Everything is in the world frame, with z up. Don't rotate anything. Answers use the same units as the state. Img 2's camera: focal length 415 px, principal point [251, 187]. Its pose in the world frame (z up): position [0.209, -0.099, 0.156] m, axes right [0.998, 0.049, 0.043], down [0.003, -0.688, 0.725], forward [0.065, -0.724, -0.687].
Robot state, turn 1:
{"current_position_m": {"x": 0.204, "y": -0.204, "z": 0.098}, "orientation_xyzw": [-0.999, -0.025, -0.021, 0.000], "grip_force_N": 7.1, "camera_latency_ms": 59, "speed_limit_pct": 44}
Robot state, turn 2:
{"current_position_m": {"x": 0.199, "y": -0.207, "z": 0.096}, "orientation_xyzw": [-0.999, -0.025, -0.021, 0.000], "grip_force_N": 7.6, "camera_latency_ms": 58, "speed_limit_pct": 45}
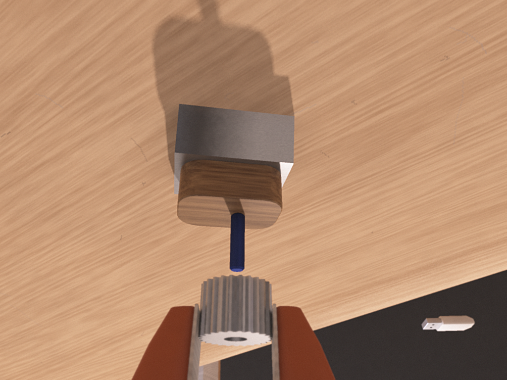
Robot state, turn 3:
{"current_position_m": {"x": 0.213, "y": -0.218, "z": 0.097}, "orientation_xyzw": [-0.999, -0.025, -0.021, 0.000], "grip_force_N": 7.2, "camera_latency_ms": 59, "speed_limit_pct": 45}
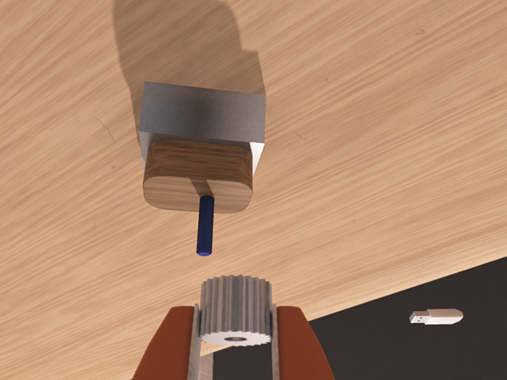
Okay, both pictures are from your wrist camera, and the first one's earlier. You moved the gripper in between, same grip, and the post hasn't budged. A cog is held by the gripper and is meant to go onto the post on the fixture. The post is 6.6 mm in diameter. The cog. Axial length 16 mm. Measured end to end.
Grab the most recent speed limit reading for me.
45%
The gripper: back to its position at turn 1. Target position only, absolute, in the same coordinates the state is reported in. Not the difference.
{"x": 0.204, "y": -0.204, "z": 0.098}
